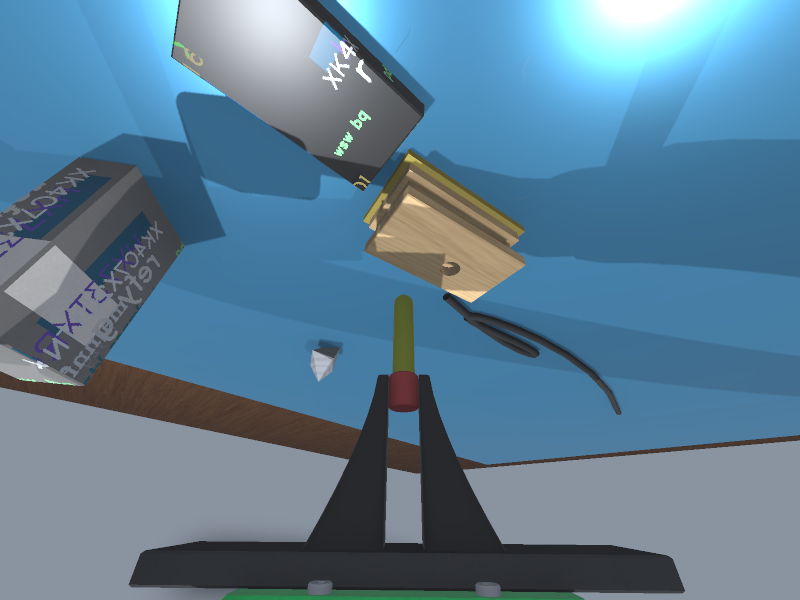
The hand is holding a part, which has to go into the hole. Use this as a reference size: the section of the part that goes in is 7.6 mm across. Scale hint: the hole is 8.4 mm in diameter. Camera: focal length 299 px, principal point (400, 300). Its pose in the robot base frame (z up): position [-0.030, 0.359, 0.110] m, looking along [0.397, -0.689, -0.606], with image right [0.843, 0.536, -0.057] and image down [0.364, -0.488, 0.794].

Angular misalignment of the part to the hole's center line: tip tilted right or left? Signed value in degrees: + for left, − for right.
+3
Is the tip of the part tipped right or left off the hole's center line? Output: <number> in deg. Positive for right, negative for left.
-3
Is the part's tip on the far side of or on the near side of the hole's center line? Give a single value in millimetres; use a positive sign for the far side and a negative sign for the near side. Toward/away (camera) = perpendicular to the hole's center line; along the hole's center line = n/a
+2.4
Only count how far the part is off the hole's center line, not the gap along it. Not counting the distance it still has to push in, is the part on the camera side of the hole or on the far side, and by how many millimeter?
On the far side, 2.4 mm.
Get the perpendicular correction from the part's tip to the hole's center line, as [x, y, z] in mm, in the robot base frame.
[13.7, 13.0, 0.0]
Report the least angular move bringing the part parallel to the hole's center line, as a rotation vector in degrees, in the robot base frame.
[-1, -4, 0]
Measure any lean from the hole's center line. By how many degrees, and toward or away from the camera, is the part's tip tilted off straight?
3 degrees, toward the camera.
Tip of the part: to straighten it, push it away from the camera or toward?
Away
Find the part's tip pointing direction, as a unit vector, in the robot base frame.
[-0.07, 0.01, -1.00]
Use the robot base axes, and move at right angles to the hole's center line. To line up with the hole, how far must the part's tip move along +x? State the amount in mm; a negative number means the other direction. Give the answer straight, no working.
+13.7
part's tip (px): (403, 296)
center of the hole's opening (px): (450, 269)
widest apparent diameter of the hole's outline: 20 px
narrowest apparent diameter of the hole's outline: 14 px
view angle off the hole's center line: 47°
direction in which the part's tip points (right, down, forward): [0.01, -0.82, 0.57]
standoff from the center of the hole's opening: 12.5 mm
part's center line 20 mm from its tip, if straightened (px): (400, 340)
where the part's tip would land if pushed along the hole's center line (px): (405, 273)
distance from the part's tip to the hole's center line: 18.9 mm
